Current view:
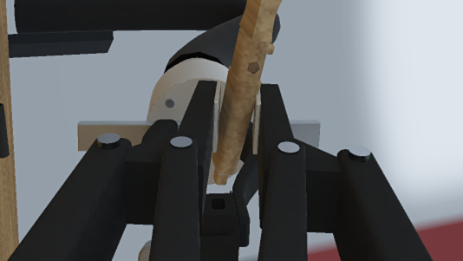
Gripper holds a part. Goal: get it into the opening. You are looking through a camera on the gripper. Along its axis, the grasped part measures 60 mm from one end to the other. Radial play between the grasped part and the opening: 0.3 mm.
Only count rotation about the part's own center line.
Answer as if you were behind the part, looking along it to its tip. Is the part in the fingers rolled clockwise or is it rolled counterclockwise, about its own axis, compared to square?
Counterclockwise
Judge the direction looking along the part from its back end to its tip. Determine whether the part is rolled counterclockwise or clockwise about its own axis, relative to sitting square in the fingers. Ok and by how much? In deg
Counterclockwise, 17°
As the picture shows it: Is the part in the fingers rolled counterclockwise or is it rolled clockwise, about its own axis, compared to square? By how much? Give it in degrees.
Counterclockwise, 17°
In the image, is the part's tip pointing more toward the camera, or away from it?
Away
